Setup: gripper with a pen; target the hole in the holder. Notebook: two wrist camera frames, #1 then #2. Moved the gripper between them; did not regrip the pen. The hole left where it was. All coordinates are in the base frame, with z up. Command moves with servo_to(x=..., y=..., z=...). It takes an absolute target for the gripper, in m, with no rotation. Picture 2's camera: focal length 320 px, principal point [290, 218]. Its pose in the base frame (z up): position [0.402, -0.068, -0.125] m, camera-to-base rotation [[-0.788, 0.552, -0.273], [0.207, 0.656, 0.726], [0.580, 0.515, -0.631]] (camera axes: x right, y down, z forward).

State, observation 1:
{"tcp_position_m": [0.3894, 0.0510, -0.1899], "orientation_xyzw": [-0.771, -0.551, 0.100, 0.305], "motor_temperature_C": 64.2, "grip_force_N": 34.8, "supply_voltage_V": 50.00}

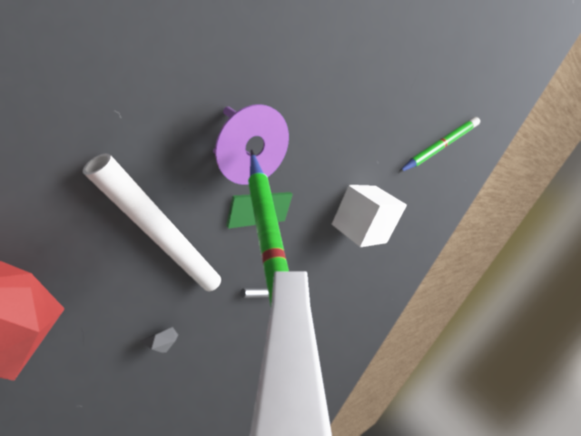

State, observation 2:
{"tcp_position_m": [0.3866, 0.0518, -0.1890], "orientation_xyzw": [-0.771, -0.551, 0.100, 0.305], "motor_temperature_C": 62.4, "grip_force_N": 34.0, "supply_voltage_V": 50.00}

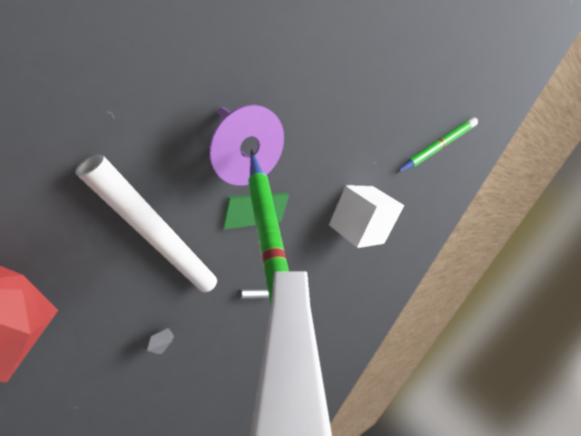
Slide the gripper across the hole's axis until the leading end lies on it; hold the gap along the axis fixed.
servo_to(x=0.3846, y=0.0541, z=-0.1890)
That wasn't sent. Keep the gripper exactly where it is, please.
servo_to(x=0.3866, y=0.0518, z=-0.1890)
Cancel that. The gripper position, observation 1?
[0.3894, 0.0510, -0.1899]
